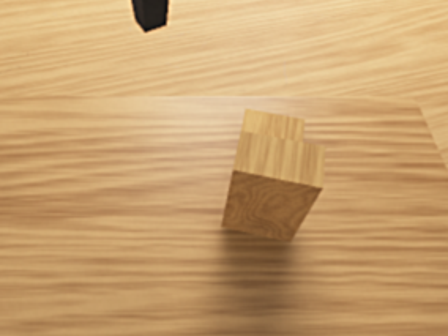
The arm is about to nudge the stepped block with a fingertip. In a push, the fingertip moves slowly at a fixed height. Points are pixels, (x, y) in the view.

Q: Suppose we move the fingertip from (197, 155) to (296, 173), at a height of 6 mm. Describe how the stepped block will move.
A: It slides, and turns clockwise by about 60° (seen from above).
